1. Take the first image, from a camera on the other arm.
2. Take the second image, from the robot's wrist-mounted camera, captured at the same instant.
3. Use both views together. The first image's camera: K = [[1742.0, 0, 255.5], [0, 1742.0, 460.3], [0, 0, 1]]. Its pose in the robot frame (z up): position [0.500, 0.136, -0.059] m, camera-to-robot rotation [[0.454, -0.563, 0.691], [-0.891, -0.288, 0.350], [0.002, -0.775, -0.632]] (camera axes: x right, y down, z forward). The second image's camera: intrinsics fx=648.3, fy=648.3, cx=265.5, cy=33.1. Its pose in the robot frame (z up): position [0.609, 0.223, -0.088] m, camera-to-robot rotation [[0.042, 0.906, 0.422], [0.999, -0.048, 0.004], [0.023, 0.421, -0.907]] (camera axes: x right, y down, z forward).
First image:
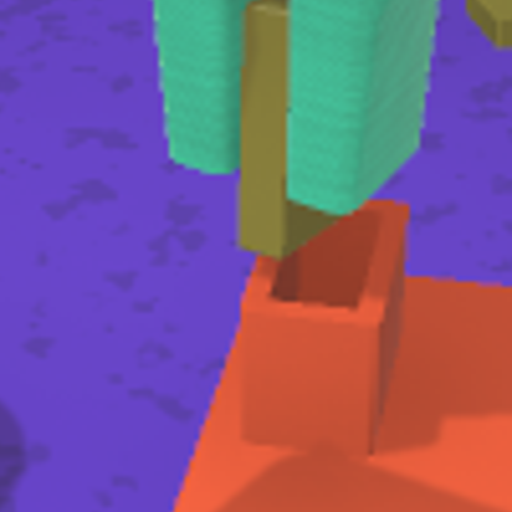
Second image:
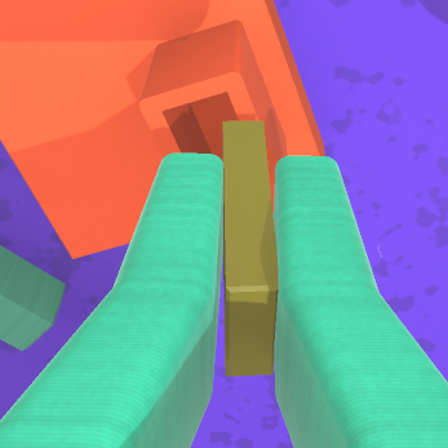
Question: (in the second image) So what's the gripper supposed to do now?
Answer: Tilt the gripped piece's rear end 3 deg left and 7 deg to the near side, pivoting on its tip. Roll it 20 deg counterclockwise, as seen from its rear end. Shift the gripped piece 4.0 mm left. Then guide it straight in.
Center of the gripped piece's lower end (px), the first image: [297, 230]
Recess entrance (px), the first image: [327, 254]
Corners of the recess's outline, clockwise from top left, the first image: [300, 203], [384, 212], [358, 309], [267, 299]
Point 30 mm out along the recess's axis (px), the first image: [335, 40]
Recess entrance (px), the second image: [218, 157]
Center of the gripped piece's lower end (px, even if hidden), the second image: [242, 162]
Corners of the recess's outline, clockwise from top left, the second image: [161, 111], [227, 91], [271, 200], [211, 217]
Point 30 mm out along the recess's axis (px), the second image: [209, 294]
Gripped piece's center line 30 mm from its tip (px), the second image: [250, 324]
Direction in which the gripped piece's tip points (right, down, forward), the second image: [-0.07, -0.53, 0.84]
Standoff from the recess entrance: 2.9 mm
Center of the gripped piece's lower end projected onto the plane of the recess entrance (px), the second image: [242, 152]
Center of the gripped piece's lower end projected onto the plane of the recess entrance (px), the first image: [296, 249]

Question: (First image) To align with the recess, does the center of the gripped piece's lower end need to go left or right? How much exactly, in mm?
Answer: Right, 4.1 mm

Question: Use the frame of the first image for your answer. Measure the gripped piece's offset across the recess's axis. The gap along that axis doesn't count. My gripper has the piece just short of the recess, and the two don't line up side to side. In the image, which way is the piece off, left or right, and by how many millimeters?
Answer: Left, 4.1 mm
